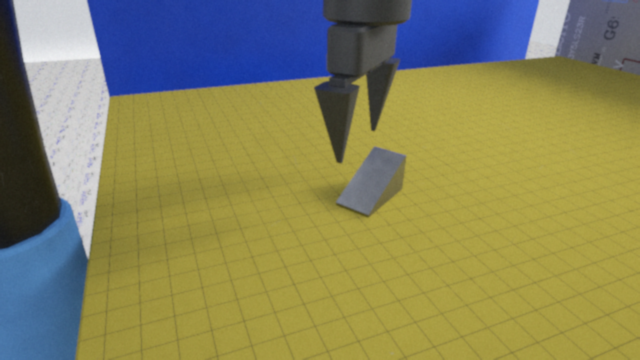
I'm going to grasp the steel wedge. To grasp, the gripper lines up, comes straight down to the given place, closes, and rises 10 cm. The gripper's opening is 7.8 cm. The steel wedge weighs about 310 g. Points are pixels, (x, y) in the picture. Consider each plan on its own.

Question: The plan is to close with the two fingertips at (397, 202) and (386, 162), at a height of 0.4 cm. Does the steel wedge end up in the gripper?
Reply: No.

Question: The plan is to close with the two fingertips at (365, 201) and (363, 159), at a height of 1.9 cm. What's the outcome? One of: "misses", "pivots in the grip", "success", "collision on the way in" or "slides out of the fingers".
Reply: slides out of the fingers

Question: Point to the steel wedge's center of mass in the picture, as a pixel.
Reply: (376, 181)

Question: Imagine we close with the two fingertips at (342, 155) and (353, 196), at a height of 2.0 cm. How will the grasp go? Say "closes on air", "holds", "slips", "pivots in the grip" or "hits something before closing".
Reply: closes on air

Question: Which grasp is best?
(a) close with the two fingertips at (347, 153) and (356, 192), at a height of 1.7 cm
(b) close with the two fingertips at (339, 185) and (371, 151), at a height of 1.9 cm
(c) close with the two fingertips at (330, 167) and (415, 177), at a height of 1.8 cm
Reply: (c)
